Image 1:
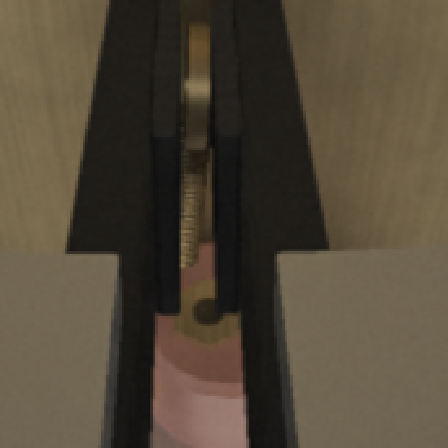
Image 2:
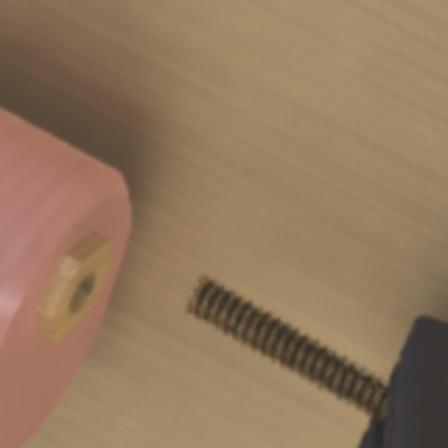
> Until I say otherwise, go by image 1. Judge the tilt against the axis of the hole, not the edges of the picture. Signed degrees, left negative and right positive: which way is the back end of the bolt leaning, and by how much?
+3°
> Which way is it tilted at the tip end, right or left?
left
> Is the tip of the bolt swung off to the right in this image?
No.
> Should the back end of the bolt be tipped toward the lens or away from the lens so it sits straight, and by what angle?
Toward the lens, 2°
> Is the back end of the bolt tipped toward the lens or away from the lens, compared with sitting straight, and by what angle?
Away from the lens, 2°
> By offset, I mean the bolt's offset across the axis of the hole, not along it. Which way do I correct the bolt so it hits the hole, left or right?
right
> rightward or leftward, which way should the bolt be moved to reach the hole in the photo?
rightward
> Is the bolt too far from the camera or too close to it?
Too far from the camera, by 3.8 mm.
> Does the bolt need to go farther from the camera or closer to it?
Closer to the camera, by 3.8 mm.
